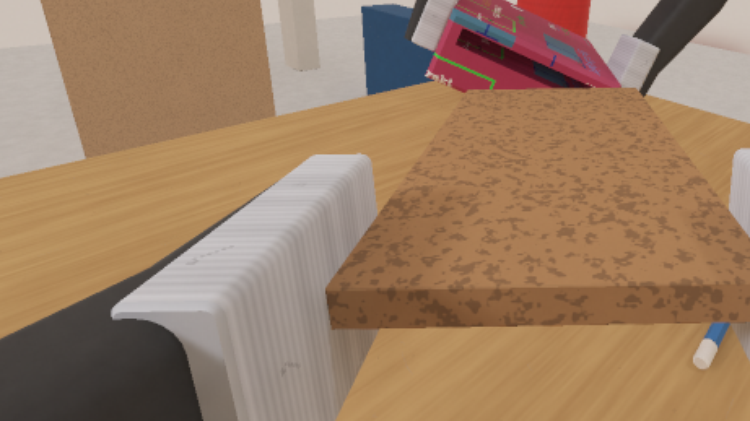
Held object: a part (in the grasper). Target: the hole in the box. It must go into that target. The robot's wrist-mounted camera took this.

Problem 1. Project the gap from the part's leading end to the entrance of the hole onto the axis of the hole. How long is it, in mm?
Can't tell exactly when looking along the axis: roughly 9 to 27 mm. A side view would help.
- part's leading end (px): (552, 97)
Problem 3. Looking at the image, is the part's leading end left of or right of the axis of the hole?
right
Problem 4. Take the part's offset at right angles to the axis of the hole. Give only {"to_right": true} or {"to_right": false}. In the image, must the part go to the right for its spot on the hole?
{"to_right": false}
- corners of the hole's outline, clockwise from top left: (462, 27), (600, 90), (592, 106), (455, 44)
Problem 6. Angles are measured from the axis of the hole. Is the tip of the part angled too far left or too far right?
Too far right
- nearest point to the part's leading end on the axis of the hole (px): (532, 86)
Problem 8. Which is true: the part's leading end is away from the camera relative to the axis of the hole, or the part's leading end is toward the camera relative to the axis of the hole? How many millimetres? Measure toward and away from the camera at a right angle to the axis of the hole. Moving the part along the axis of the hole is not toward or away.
away, 4.5 mm
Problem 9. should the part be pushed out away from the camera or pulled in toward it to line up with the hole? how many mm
pulled in toward the camera, 4.5 mm
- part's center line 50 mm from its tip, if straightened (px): (571, 172)
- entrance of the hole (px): (530, 68)
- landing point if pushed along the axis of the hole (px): (547, 78)
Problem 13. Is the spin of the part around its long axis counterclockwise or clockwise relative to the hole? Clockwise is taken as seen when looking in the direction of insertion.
counterclockwise
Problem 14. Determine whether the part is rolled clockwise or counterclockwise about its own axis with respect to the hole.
counterclockwise
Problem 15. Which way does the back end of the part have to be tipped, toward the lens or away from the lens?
Away from the lens
